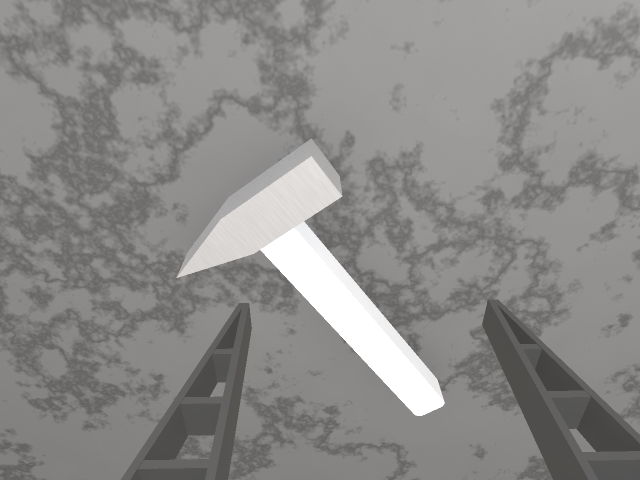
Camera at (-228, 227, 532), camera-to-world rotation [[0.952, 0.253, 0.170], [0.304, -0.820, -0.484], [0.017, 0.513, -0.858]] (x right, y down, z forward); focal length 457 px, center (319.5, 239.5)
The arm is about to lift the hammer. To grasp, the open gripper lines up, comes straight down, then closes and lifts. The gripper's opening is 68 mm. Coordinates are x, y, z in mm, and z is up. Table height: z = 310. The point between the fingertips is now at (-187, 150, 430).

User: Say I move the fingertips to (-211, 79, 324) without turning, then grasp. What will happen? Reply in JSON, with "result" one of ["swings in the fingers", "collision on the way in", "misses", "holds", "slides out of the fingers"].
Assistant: {"result": "collision on the way in"}
